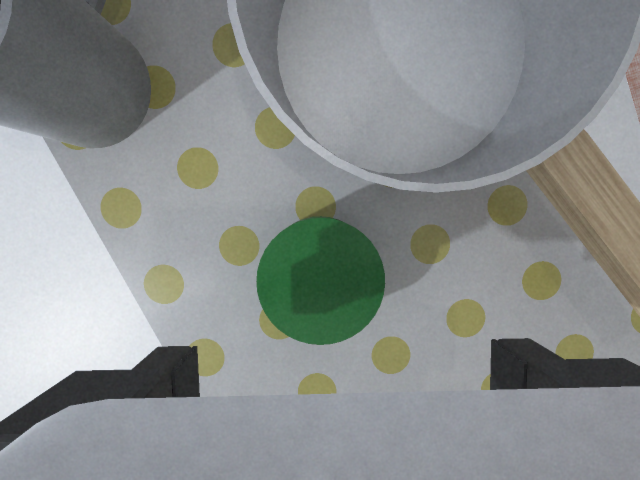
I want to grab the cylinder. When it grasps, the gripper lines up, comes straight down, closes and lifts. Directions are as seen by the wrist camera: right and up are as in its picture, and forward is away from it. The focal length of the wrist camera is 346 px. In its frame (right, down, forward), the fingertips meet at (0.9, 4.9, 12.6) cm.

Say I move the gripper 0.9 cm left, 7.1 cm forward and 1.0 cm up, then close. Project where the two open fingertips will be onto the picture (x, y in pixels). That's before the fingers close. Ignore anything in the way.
(227, 309) and (414, 305)

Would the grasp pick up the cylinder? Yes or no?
Yes

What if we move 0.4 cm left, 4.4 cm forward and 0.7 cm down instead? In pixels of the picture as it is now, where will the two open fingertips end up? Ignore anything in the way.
(223, 356) and (438, 351)

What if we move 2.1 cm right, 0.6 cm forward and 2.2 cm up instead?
(261, 314) and (537, 308)

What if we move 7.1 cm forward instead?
(243, 327) and (428, 323)

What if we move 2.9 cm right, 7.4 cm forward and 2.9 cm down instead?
(294, 376) and (477, 371)

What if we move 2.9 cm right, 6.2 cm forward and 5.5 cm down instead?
(292, 433) and (487, 428)

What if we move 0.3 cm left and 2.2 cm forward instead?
(208, 357) and (456, 351)

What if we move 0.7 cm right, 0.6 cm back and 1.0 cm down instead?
(213, 414) and (519, 406)

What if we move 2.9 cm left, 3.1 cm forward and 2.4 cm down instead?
(160, 402) and (393, 396)
